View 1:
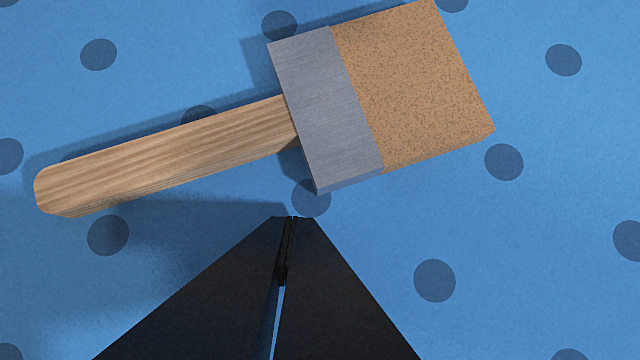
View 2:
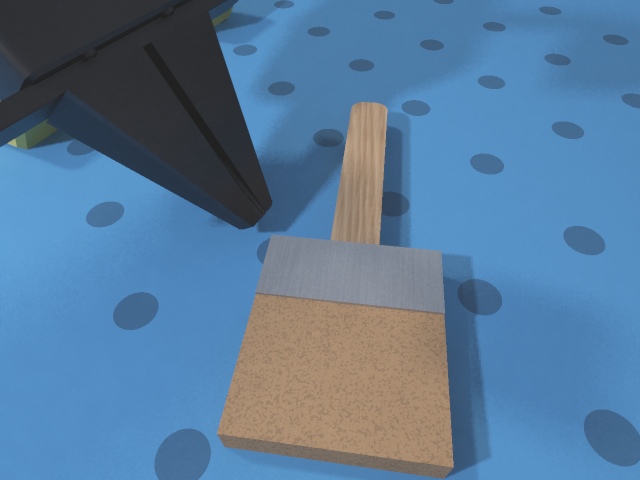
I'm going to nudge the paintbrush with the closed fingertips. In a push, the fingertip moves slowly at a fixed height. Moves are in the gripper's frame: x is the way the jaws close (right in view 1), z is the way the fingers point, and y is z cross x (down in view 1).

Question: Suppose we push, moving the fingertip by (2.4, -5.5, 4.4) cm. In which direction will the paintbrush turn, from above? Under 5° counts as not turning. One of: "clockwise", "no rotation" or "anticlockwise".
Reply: anticlockwise

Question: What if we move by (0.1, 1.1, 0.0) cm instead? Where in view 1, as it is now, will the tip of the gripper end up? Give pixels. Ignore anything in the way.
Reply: (294, 251)
